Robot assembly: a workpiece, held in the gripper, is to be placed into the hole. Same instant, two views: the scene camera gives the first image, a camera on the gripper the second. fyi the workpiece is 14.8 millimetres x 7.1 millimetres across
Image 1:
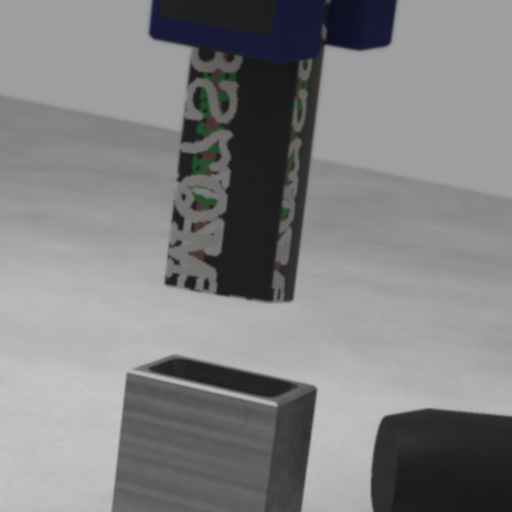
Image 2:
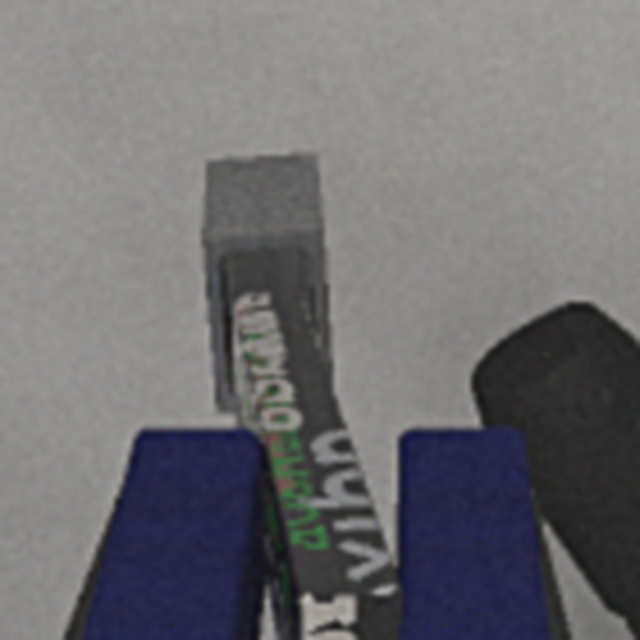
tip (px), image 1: (228, 294)
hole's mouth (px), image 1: (223, 377)
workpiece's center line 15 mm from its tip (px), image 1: (242, 172)
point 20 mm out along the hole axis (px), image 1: (242, 218)
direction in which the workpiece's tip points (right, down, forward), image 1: [-0.12, 0.99, 0.10]
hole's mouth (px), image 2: (269, 324)
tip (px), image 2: (269, 363)
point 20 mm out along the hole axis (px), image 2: (271, 413)
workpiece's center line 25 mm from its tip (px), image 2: (298, 476)
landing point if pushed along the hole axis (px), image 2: (268, 319)
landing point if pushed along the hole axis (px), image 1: (218, 376)

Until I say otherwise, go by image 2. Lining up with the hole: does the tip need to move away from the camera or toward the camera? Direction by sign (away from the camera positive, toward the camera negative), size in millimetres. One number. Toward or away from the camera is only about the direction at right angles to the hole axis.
+0.6

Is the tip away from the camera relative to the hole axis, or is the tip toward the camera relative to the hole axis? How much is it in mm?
toward, 0.6 mm

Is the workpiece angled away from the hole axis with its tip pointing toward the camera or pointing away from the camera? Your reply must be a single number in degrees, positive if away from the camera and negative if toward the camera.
+3

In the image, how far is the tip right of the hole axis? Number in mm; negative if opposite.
-0.2

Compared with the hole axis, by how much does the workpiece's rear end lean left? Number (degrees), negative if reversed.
-5

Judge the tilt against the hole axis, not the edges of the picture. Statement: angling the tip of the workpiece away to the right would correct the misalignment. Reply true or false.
true

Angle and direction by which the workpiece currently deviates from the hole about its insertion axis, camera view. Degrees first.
3° clockwise

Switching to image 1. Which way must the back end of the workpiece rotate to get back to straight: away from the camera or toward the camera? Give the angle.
Toward the camera, 6°

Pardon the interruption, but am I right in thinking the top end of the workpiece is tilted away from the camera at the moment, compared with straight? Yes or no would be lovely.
Yes

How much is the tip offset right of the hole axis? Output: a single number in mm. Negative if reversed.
-0.6
